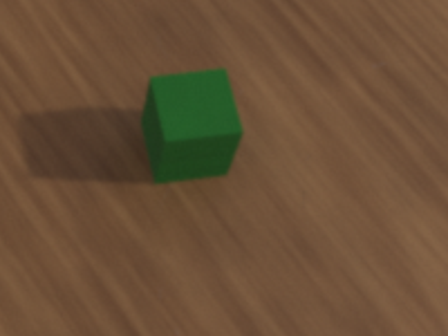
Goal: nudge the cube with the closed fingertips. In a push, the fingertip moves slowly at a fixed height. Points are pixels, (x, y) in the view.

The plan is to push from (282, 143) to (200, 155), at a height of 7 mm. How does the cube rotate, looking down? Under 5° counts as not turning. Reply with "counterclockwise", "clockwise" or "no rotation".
clockwise
